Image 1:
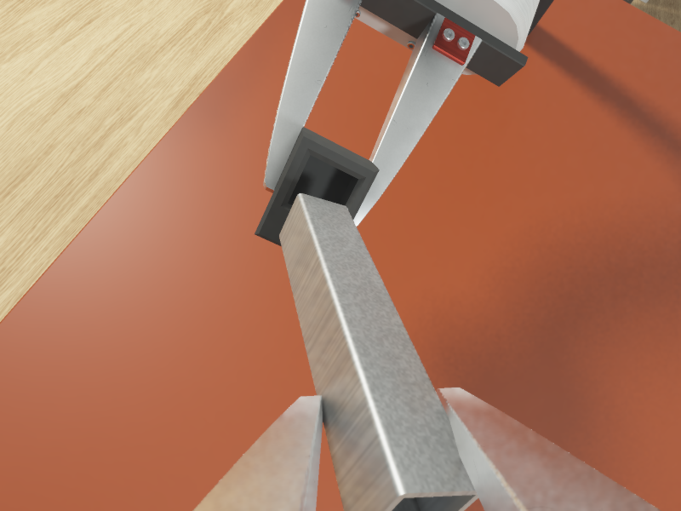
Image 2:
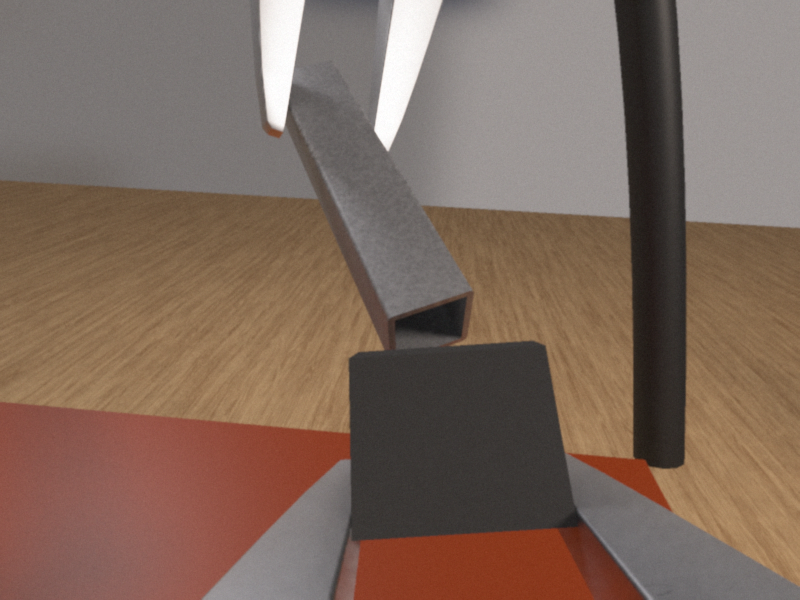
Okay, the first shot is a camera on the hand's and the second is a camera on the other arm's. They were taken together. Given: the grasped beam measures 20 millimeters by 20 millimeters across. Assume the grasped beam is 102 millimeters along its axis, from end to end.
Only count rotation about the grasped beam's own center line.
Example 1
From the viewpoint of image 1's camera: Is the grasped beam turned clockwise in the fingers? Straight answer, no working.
yes
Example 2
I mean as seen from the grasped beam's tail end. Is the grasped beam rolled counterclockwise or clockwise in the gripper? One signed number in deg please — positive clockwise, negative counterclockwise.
29
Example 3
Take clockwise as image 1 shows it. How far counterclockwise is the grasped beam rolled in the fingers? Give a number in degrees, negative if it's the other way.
-29
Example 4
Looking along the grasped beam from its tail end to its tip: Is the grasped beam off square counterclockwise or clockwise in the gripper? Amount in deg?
29° clockwise
